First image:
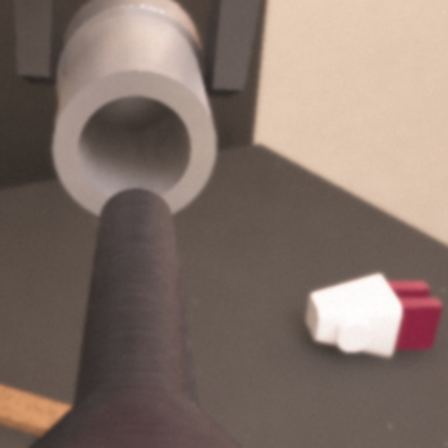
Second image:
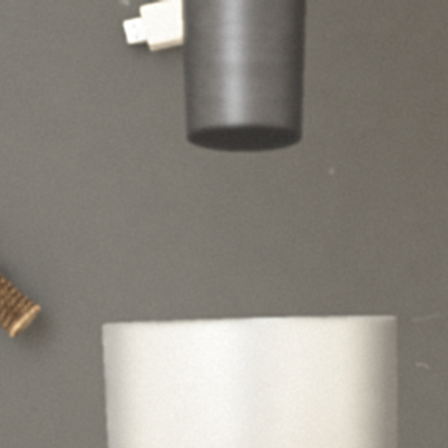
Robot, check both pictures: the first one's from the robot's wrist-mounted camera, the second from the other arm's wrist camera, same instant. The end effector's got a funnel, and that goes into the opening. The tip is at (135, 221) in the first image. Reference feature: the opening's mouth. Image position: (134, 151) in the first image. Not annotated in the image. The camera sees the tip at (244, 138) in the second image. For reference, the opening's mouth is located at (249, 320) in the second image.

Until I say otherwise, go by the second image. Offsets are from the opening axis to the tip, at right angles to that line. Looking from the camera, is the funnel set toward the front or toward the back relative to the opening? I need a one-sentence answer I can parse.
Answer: It is set toward the back.
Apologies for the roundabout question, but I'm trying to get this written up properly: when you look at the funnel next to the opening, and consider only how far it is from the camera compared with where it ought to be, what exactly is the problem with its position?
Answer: It's too far from the camera
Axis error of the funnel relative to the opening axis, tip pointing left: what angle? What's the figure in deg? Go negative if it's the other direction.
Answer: 1
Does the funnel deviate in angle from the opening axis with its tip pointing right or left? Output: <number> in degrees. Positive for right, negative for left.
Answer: -1
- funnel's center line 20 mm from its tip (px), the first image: (135, 293)
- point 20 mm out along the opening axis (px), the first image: (136, 205)
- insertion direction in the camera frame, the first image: [0.00, -0.60, 0.80]
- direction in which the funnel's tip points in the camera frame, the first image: [0.02, -0.61, 0.79]
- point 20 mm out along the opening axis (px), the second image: (244, 113)
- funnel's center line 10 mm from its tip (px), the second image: (243, 37)
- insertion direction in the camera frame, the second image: [0.03, 0.99, 0.11]
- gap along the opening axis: 18.5 mm
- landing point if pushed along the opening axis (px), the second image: (249, 320)
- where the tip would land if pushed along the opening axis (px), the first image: (133, 170)
